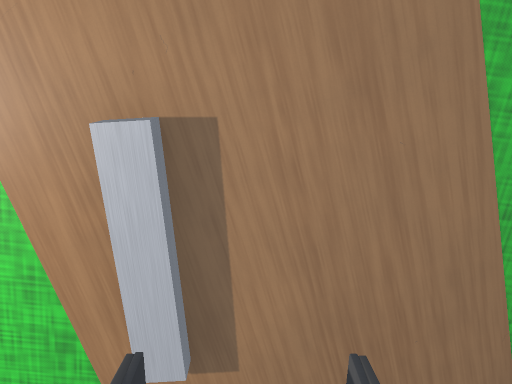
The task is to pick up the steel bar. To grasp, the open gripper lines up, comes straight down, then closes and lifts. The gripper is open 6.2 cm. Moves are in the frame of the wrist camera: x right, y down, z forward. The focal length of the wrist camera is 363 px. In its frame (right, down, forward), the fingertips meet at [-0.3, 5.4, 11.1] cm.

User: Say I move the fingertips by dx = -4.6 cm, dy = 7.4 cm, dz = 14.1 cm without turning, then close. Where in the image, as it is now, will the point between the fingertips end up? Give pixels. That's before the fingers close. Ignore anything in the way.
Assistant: [185, 376]

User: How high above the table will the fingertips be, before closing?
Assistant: 0.7 cm

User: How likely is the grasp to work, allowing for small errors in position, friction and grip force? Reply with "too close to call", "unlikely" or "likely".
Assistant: unlikely
